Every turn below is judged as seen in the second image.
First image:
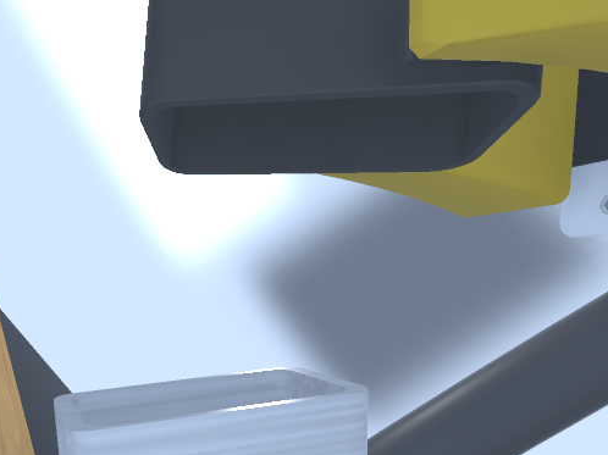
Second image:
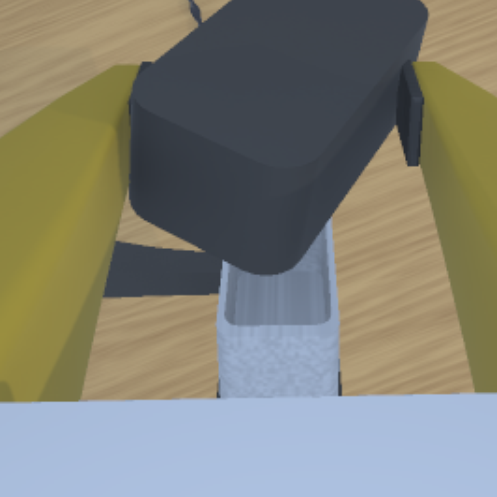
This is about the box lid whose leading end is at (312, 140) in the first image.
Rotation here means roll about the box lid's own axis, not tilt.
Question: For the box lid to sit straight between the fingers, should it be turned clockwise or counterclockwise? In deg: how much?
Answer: Counterclockwise, 29 degrees

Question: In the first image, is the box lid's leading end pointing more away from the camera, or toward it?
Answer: Toward

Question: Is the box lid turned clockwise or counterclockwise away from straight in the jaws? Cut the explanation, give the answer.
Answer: Clockwise

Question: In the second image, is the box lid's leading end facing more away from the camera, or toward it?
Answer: Away
